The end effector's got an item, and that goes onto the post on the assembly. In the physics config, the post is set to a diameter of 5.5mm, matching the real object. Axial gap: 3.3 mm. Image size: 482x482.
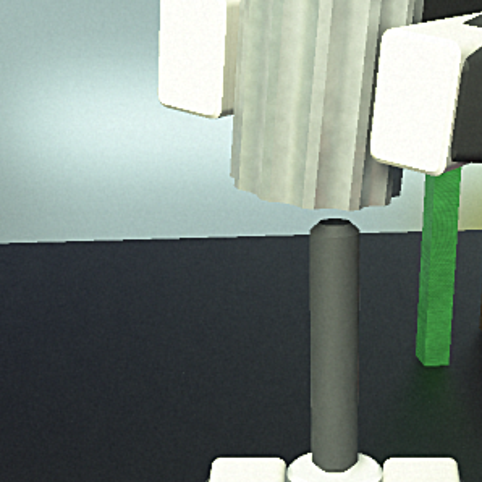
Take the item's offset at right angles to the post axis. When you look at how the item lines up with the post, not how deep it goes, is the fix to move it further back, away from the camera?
No

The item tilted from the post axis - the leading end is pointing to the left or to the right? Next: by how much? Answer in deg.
left, 5 degrees

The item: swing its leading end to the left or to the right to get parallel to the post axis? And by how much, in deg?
right, 5 degrees

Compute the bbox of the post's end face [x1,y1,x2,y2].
[318, 218, 350, 225]

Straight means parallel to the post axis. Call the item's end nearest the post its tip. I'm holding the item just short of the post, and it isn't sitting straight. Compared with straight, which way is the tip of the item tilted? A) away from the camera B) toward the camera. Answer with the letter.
A

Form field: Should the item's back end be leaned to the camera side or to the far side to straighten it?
The back end should be leaned 4° to the far side.

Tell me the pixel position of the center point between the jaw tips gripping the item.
(295, 77)

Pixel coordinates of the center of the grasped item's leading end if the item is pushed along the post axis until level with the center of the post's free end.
(315, 215)

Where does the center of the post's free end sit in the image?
(334, 222)

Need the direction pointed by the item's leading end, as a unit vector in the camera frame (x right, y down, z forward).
[-0.10, 0.87, 0.48]

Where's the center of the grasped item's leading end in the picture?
(315, 184)

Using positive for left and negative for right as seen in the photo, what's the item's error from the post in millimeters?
+2.1 mm

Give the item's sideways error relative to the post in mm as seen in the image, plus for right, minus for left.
-2.1 mm

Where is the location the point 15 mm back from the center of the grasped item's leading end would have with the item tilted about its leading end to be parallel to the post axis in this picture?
(314, 39)
